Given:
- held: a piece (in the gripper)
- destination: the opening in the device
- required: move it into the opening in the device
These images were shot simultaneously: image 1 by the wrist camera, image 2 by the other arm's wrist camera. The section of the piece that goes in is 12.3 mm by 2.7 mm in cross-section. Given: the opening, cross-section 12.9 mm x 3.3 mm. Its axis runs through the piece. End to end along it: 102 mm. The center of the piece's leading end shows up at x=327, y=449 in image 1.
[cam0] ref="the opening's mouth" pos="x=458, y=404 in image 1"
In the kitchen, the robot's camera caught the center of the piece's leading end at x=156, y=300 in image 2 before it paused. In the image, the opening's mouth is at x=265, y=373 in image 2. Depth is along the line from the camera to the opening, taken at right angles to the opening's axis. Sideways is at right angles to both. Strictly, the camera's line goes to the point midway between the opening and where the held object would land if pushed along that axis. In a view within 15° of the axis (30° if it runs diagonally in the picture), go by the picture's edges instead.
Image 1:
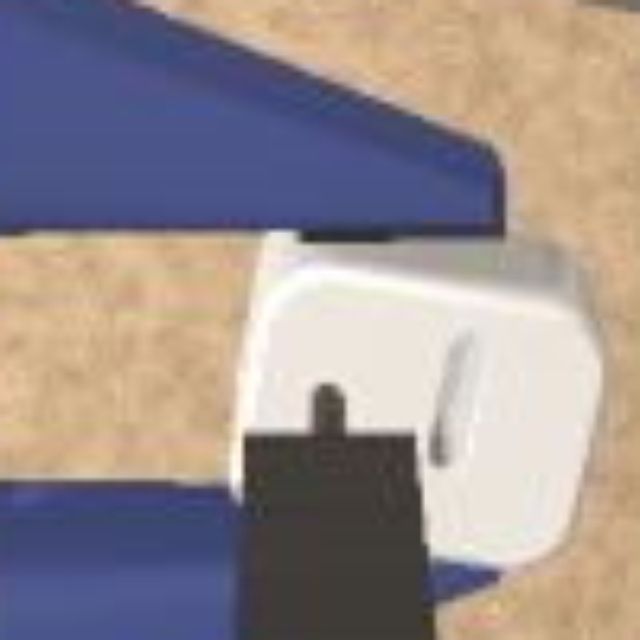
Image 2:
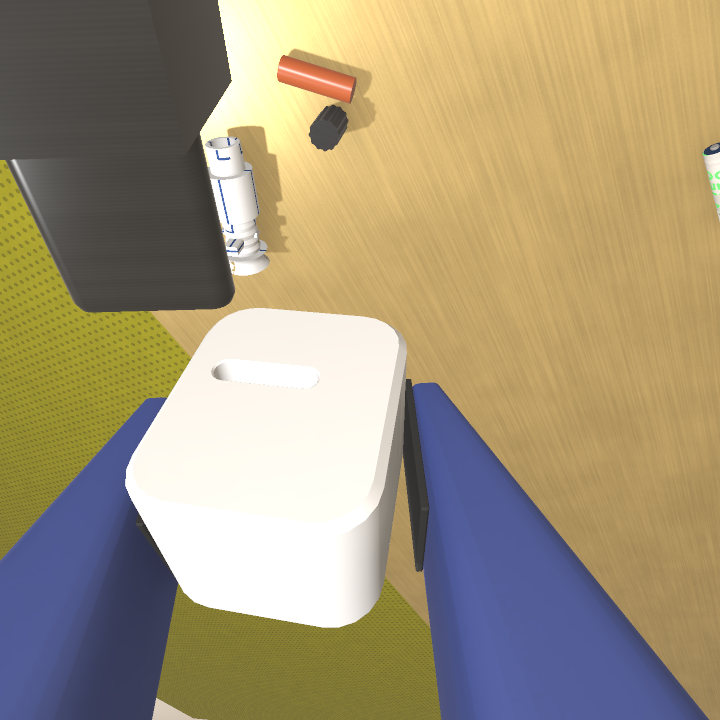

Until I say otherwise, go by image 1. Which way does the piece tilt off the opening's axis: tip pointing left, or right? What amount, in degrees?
0 degrees

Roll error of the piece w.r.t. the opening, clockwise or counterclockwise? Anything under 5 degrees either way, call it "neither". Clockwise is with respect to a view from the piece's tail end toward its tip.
Counterclockwise

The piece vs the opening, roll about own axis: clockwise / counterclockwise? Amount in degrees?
Counterclockwise, 10 degrees

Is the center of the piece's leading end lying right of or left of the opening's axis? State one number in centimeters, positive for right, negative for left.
-1.16

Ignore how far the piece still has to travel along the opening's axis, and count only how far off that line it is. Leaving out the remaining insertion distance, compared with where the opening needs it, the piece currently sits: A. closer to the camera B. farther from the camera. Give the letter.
A

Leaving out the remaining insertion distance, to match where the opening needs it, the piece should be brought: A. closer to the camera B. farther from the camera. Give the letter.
B
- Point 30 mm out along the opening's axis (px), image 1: x=480, y=548
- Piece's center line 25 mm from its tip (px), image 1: x=330, y=584
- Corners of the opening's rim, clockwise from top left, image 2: x=219, y=359, x=320, y=369, x=314, y=388, x=209, y=377
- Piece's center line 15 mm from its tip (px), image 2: x=82, y=89
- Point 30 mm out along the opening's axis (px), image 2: x=209, y=102
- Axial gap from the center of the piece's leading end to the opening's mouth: 1.93 cm
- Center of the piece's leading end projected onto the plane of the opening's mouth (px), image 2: x=211, y=456
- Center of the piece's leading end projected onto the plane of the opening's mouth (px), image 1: x=325, y=364

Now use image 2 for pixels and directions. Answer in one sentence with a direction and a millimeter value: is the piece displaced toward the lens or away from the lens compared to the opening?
It is displaced 10.0 mm toward the lens.

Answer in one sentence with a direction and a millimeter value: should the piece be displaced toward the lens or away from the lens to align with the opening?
It should be displaced 10.0 mm away from the lens.
